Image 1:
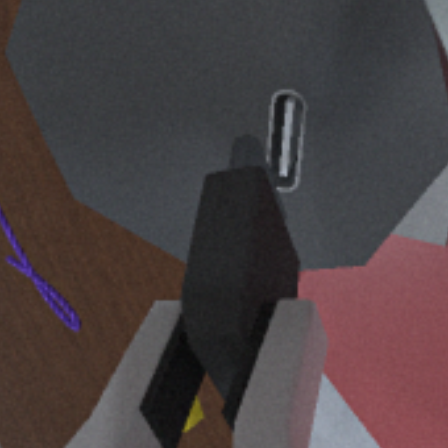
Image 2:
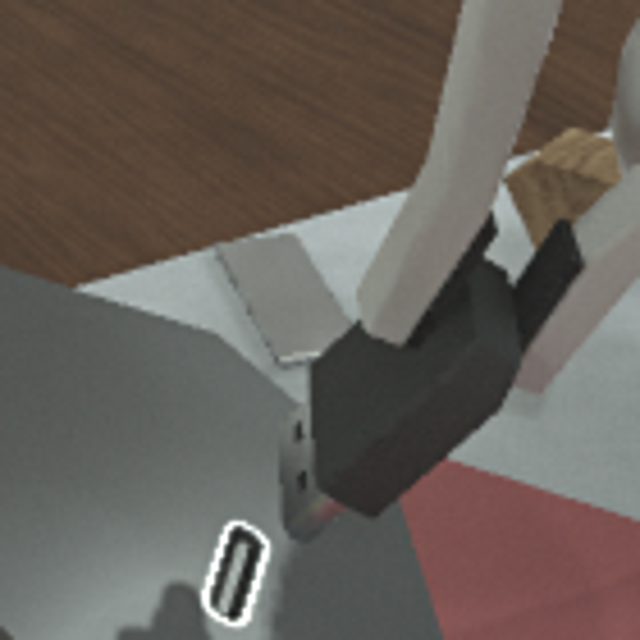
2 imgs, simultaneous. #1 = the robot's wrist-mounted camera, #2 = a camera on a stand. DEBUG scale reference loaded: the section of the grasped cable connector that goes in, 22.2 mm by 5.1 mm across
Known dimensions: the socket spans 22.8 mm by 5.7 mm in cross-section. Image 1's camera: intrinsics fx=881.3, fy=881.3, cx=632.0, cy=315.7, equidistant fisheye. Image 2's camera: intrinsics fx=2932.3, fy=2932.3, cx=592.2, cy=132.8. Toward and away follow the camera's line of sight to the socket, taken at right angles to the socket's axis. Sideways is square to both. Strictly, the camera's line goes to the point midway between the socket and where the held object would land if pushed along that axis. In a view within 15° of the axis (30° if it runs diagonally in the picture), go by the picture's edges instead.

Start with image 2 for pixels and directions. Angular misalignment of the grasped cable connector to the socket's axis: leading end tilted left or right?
Left

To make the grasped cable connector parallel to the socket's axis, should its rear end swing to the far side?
Yes

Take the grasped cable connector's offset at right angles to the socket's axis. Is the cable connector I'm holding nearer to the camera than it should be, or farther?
It's farther than it should be.

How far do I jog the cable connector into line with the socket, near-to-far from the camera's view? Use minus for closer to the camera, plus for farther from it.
-2.2 mm

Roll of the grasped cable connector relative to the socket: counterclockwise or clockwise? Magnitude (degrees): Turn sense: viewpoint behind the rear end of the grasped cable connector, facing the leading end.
18° counterclockwise

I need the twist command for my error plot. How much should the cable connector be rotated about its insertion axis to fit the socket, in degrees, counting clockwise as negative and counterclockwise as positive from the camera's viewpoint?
-18°

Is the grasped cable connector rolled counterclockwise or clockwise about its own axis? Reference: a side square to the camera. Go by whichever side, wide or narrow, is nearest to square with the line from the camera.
Counterclockwise
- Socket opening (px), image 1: (285, 142)
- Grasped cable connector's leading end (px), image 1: (260, 180)
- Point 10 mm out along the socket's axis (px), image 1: (269, 171)
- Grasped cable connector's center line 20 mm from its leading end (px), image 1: (248, 263)
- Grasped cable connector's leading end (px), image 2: (292, 484)
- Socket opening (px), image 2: (236, 572)
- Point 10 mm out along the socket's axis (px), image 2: (270, 522)
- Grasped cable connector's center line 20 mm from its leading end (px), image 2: (385, 401)
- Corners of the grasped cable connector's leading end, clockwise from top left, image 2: (275, 420), (303, 435), (310, 549), (281, 535)
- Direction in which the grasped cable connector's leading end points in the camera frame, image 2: [-0.68, 0.61, 0.41]
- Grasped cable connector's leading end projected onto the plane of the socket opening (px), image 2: (239, 564)
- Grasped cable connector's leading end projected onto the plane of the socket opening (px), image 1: (286, 132)

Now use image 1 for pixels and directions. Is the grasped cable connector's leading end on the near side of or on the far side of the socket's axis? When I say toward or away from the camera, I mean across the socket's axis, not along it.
Near side

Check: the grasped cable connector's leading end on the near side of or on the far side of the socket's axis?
Near side
